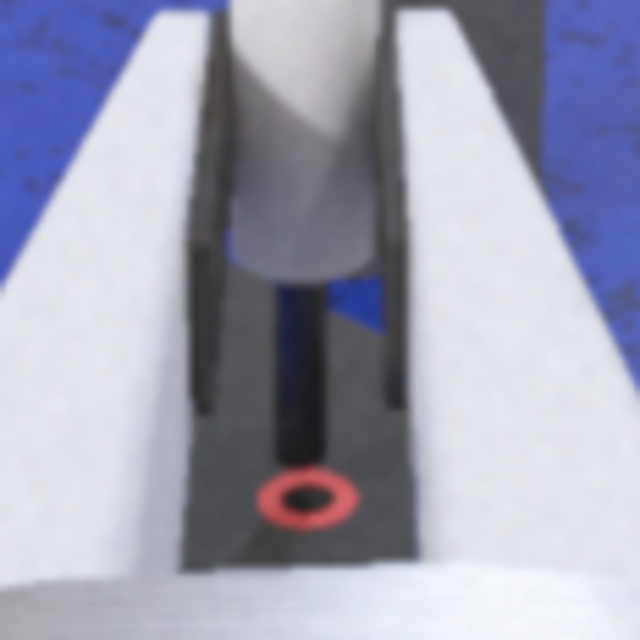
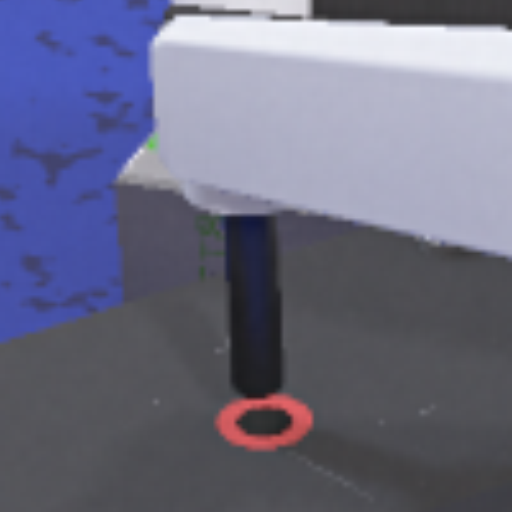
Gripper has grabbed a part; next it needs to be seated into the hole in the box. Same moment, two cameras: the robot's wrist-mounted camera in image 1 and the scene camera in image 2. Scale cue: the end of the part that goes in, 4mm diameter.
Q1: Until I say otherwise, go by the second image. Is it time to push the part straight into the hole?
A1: Yes. It's lined up and straight, so slide it straight in.
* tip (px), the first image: (299,462)
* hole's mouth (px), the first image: (307,499)
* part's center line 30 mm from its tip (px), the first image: (304,95)
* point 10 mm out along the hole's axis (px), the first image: (305,383)
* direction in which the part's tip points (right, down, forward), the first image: [-0.05, 0.93, 0.36]
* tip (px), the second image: (258,390)
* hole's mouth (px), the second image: (264,421)
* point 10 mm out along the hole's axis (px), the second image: (258,310)
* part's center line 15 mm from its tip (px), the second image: (250,218)
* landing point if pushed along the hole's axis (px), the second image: (260,425)
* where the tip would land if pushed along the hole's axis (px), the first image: (300,497)
